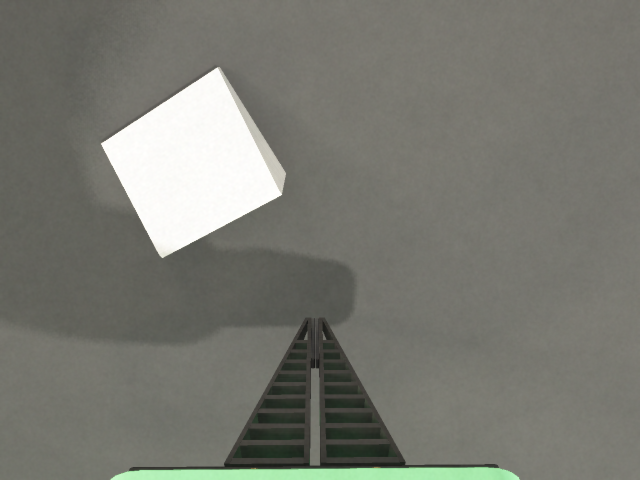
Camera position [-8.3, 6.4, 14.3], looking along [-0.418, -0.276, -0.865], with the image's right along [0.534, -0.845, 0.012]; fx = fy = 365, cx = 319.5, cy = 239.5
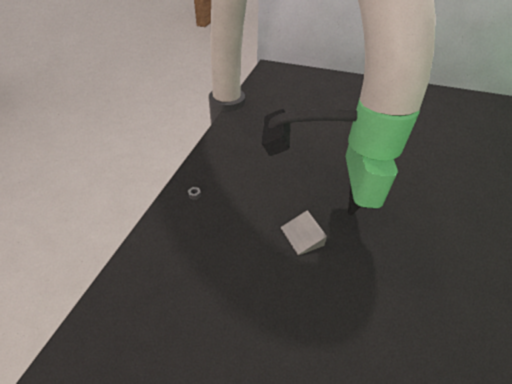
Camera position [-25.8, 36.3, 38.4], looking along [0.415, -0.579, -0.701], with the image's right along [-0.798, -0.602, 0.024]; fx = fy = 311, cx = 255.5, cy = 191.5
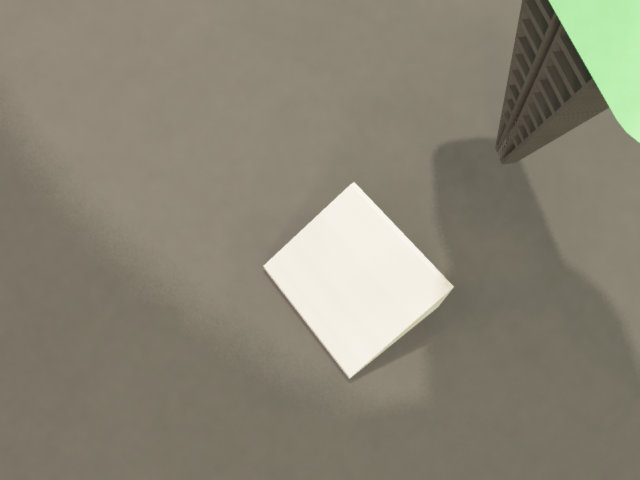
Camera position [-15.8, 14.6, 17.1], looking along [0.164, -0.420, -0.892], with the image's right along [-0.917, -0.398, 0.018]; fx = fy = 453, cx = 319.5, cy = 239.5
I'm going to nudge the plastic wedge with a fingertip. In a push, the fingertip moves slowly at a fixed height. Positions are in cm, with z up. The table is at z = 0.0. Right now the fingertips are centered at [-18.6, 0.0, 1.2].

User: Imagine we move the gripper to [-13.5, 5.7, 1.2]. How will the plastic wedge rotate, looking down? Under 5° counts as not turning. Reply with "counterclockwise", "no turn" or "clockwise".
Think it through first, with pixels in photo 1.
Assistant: The push goes from [315, 322] to [257, 175].
In photo 1, it goes mostly up.
The center of mass is at [201, 176]. Projected to the push's height, it's at [198, 180].
The push's line passes right of the center of mass.
Pushing up, right of the center of mass, turns it counterclockwise.
Answer: counterclockwise
